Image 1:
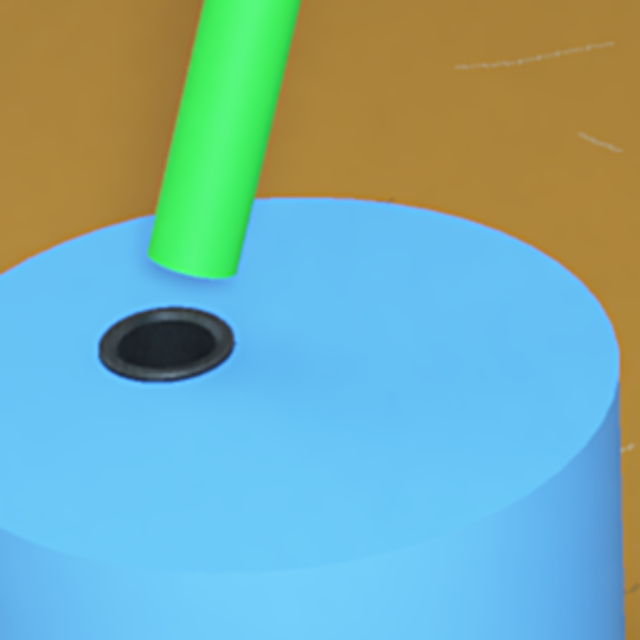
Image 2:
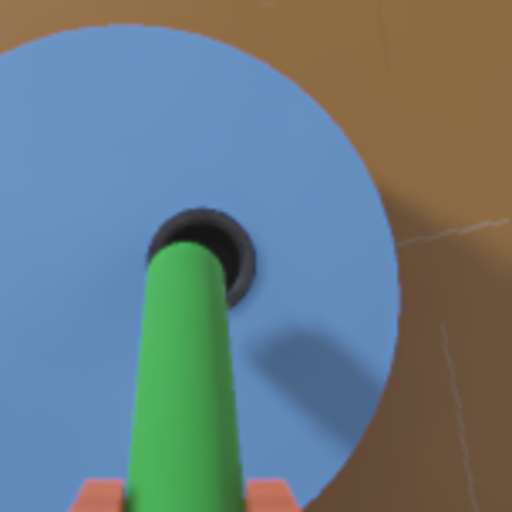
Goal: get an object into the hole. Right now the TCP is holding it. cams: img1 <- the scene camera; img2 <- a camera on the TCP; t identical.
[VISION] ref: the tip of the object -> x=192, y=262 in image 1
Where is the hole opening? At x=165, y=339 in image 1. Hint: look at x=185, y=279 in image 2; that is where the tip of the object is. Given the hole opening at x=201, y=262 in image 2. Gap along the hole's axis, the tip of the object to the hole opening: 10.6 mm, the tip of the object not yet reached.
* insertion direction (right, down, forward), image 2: [0.01, 0.13, 0.99]

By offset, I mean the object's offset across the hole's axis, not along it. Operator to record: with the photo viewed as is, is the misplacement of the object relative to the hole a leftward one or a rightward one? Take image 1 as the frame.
Rightward

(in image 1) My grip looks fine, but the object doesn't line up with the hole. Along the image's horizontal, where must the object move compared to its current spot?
To the left of it.

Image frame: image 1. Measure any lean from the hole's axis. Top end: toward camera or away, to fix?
toward

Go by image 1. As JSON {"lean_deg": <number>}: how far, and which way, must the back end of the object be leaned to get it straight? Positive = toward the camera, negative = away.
{"lean_deg": 13}

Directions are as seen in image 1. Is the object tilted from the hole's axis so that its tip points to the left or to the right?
left

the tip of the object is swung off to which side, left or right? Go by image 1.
left
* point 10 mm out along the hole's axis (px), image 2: x=201, y=257
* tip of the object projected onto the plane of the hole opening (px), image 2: x=185, y=283
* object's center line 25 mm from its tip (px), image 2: x=185, y=344
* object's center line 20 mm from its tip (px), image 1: x=228, y=106
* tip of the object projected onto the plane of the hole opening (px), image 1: x=198, y=336
